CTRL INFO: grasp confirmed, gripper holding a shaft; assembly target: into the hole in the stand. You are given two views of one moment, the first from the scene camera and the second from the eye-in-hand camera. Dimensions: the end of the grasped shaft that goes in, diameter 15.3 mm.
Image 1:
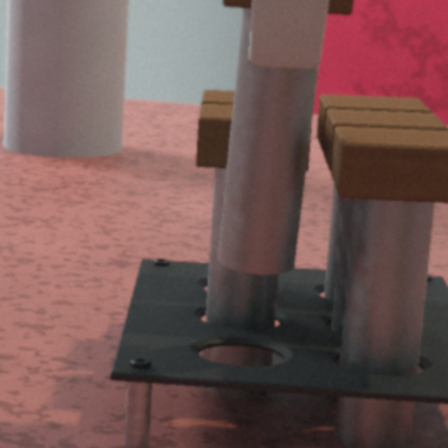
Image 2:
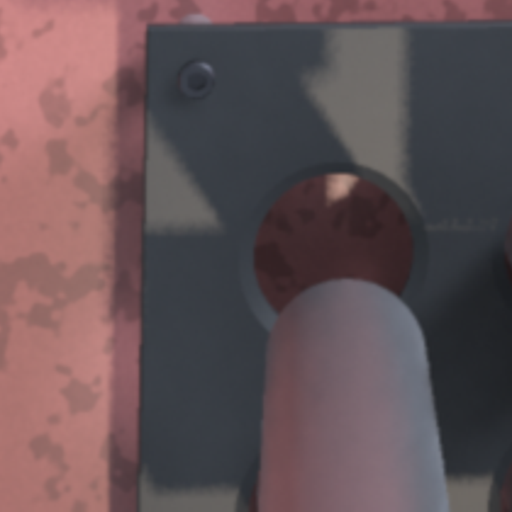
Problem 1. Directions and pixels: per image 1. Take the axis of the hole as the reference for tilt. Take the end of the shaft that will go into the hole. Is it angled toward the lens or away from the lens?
Away from the lens
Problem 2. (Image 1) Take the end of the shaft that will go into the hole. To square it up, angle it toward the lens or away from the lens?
Toward the lens
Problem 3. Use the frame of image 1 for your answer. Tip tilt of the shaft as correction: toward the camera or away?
As correction, the tip should be tilted 4.6° toward the camera.
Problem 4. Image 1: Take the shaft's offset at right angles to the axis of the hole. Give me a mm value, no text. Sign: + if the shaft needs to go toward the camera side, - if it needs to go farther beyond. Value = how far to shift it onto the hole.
-0.8
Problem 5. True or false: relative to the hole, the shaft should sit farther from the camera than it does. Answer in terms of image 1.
True
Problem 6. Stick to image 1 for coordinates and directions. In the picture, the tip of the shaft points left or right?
left
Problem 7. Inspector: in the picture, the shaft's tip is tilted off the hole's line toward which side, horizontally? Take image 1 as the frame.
Left
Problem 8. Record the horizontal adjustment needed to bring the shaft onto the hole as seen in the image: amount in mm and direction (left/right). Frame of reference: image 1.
1.7 mm left
